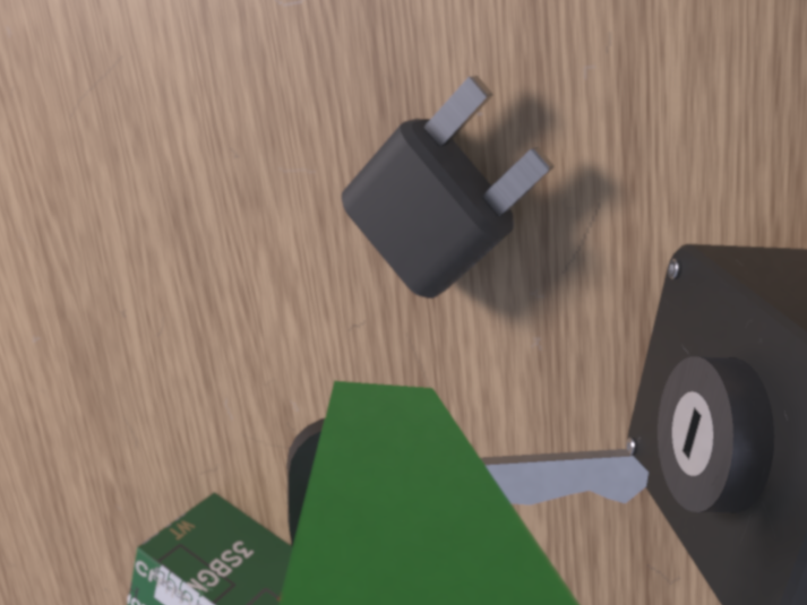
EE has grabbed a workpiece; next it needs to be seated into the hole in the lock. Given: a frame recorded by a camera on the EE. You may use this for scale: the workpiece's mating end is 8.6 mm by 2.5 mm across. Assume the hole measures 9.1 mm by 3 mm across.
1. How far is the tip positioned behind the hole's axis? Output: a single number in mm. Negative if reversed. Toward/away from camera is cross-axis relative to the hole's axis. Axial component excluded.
-12
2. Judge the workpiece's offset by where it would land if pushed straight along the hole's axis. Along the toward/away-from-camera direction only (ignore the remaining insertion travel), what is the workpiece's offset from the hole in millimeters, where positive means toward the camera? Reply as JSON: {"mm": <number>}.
{"mm": 12}
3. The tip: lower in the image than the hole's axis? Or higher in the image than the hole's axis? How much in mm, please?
Lower, 7 mm
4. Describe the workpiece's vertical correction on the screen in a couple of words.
Move it up
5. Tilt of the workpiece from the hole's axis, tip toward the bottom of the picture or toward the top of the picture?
Up
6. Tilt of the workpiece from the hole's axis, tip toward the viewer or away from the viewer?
Away
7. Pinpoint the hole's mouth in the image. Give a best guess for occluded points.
(691, 433)
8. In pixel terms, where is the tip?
(643, 475)
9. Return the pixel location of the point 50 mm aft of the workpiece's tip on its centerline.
(327, 495)
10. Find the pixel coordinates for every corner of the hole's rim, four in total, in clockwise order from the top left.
(694, 406), (702, 415), (689, 460), (682, 451)
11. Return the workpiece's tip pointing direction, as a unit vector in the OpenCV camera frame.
[0.99, -0.04, 0.15]
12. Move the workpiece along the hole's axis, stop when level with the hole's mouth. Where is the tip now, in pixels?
(729, 476)
